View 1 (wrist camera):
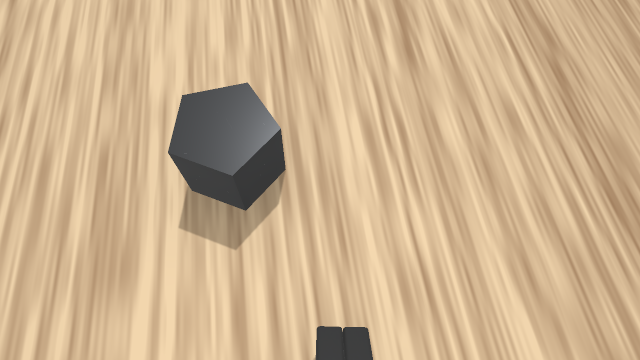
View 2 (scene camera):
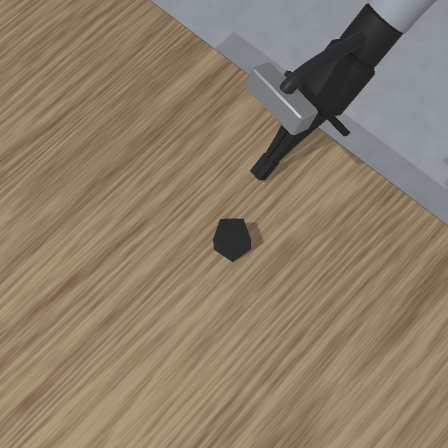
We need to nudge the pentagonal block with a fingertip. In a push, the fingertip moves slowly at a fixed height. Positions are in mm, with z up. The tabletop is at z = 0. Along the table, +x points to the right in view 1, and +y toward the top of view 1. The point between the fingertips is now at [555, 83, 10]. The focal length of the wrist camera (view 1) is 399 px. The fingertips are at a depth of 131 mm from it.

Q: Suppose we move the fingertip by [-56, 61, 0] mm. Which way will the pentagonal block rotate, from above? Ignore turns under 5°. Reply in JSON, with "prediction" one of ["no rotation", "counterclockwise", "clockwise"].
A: {"prediction": "clockwise"}

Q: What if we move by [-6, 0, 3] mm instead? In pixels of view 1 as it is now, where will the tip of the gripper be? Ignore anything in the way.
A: [322, 343]

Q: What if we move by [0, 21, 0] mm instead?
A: [340, 281]

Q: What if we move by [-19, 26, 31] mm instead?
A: [279, 238]
